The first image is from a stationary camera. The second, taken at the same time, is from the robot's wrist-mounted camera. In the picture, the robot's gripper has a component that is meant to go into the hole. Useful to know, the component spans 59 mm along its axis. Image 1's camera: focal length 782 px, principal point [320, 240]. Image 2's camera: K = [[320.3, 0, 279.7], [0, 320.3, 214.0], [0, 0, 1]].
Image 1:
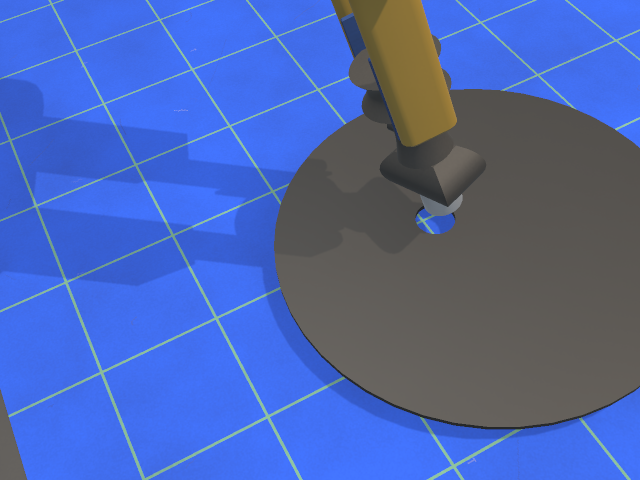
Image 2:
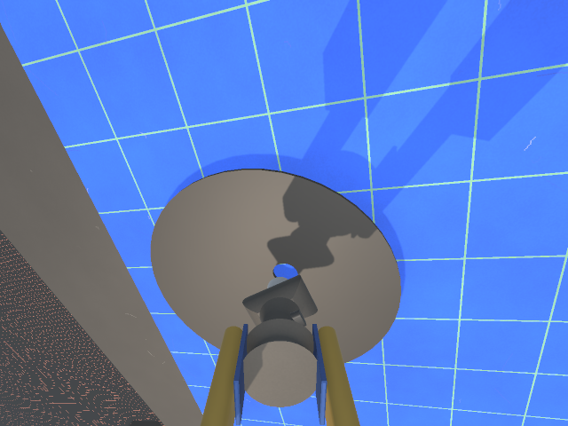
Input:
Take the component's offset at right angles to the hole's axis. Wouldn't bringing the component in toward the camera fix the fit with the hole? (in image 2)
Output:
Yes

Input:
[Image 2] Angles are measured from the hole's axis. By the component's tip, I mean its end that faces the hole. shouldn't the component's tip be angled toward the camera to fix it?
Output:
yes

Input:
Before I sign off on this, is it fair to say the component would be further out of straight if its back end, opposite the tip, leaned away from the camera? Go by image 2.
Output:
No

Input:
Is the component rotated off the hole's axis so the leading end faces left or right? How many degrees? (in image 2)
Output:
left, 9 degrees

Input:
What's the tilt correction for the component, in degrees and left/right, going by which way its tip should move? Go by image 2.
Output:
9° right
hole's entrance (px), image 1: [435, 218]
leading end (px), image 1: [443, 202]
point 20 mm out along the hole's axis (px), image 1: [438, 180]
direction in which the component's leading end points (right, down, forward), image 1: [0.35, 0.66, 0.66]
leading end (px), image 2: [280, 287]
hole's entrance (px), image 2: [285, 273]
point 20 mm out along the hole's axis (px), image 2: [277, 300]
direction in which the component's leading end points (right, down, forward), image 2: [0.00, -0.28, 0.96]
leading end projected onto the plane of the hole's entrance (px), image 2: [283, 276]
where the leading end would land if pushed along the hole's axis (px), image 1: [442, 218]
